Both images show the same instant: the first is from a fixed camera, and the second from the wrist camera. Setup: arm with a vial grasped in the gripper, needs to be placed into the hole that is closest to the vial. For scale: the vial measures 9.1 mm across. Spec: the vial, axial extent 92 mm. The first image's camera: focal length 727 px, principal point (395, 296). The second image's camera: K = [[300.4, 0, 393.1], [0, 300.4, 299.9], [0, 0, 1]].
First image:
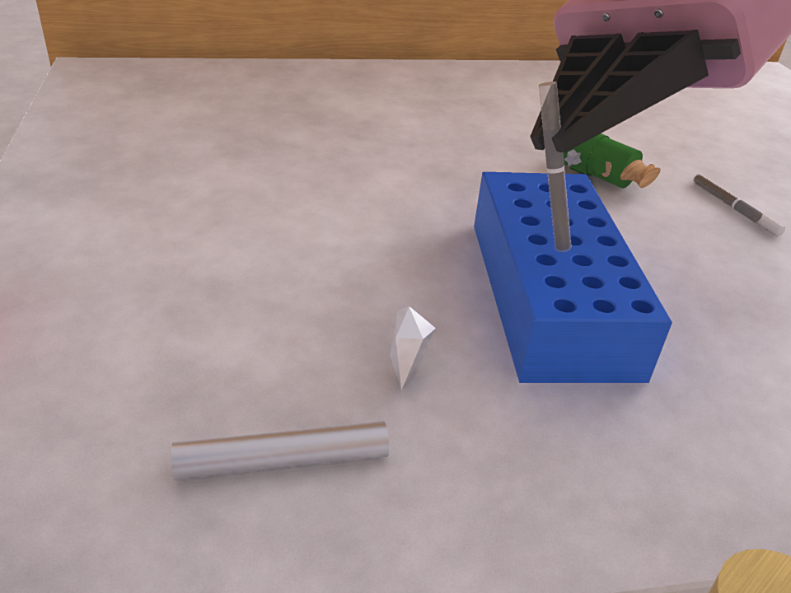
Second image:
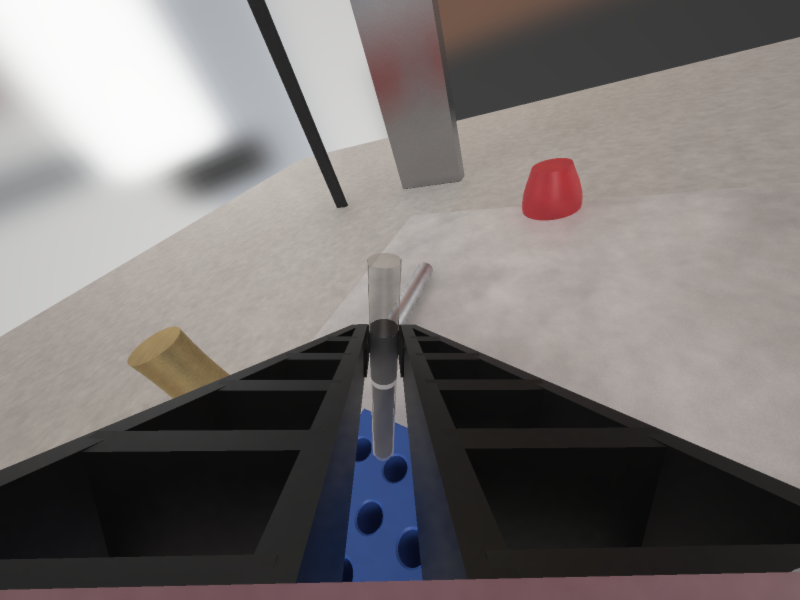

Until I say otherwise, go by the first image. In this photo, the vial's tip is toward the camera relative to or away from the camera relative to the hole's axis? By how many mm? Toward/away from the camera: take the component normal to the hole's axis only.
Away, 2 mm
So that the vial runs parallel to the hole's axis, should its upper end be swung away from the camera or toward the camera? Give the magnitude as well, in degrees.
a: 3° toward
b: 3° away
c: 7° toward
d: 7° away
c
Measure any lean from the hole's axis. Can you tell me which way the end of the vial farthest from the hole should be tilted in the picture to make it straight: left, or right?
Right
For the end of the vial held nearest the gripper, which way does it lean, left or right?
left
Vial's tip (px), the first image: (563, 249)
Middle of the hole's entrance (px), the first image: (555, 280)
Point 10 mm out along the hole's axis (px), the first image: (558, 266)
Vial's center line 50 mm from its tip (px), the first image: (555, 163)
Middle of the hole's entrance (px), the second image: (394, 467)
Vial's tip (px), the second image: (383, 451)
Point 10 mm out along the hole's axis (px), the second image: (388, 458)
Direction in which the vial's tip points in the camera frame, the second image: [-0.02, 0.83, 0.56]
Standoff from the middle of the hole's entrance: 21 mm
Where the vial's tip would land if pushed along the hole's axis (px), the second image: (396, 471)
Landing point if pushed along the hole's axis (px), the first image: (555, 279)
